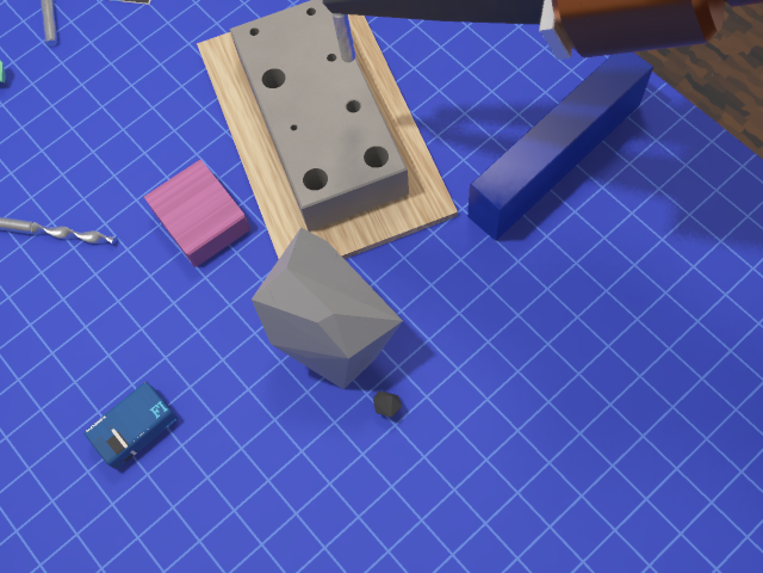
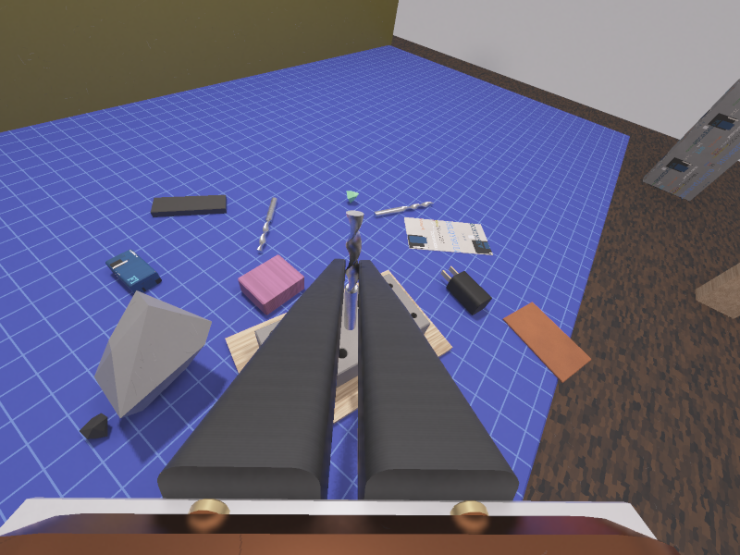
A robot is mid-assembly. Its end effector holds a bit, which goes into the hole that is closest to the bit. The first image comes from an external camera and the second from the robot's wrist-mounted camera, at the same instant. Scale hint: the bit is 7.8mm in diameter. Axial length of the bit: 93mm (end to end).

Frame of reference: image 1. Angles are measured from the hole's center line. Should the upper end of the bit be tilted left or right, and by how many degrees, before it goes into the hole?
Right, 2 degrees
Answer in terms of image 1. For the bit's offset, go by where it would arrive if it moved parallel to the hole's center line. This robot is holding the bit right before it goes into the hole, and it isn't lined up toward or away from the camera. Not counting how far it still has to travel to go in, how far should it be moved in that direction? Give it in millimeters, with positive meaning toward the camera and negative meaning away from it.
+1.3 mm
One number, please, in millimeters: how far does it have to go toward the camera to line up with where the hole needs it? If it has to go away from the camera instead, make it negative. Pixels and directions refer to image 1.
+1.3 mm
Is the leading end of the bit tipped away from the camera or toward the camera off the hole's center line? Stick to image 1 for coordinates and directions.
Away
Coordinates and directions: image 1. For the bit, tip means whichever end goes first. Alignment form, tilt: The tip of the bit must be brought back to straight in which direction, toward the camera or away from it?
The tip must be brought back 4° toward the camera.
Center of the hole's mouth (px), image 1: [353, 106]
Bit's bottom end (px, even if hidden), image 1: [348, 56]
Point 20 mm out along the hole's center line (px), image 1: [350, 85]
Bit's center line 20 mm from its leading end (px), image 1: [344, 35]
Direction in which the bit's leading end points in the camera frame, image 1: [0.08, 0.31, 0.95]
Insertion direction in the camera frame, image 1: [0.06, 0.38, 0.92]
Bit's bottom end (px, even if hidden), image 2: [350, 325]
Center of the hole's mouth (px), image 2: [342, 353]
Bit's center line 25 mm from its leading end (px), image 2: [350, 304]
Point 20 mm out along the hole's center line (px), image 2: [344, 341]
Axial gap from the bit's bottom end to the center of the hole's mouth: 44.3 mm
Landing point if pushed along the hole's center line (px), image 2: [344, 354]
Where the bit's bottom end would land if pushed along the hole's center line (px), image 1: [355, 103]
